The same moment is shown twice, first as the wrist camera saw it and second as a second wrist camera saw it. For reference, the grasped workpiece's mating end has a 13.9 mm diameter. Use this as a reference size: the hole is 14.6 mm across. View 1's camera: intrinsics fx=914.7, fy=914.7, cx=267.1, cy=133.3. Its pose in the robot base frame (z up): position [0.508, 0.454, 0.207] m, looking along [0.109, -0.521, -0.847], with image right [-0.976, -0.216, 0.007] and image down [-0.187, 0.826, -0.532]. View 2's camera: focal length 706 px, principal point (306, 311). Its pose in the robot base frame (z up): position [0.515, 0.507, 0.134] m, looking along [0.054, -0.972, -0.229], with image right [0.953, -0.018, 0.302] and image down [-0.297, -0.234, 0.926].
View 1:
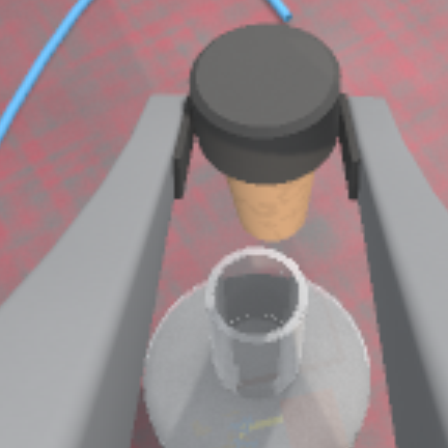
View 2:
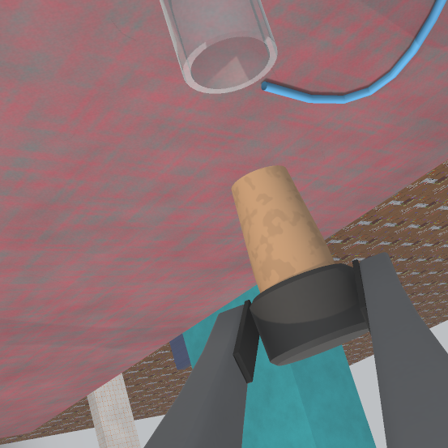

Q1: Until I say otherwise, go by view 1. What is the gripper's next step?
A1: Swing the grasped workpiece's back end 2 deg to the right and 6 deg nearer to the camera, pivoting on its tip. Shift the grasped workpiece 2.4 mm to the left and 5.3 mm nearer to the camera. Then slide it straight in.
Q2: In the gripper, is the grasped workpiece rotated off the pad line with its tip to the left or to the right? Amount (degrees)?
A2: right, 2 deg
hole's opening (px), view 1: (256, 293)
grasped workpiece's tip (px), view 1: (272, 211)
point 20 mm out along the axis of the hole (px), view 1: (256, 243)
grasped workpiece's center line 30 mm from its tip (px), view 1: (265, 84)
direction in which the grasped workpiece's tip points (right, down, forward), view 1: [0.03, 0.61, 0.79]
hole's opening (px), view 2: (230, 64)
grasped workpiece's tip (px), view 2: (259, 179)
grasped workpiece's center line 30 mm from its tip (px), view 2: (319, 335)
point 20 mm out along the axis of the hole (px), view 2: (263, 162)
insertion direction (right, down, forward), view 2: [-0.30, -0.93, 0.23]
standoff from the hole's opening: 20.3 mm
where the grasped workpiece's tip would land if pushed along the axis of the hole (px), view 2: (227, 83)
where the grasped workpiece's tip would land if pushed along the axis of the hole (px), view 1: (270, 265)
